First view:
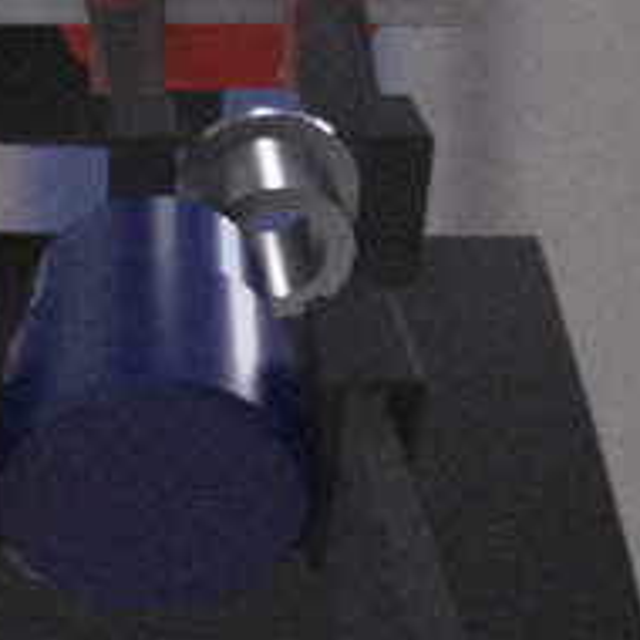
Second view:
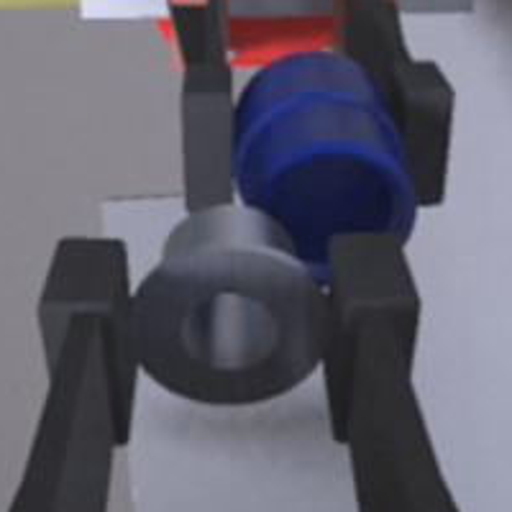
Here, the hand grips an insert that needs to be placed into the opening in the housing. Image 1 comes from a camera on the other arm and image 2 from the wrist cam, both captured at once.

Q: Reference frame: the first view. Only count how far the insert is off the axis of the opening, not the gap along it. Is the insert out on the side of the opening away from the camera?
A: Yes
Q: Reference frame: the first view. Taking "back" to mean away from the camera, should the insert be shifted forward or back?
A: forward
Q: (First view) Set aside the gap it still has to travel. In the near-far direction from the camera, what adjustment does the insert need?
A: Move it nearer the camera.
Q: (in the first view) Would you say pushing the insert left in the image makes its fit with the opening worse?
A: No
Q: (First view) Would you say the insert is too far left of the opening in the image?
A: No
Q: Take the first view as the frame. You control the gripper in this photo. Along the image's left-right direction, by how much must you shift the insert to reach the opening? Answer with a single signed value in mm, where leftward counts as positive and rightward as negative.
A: +17.7 mm
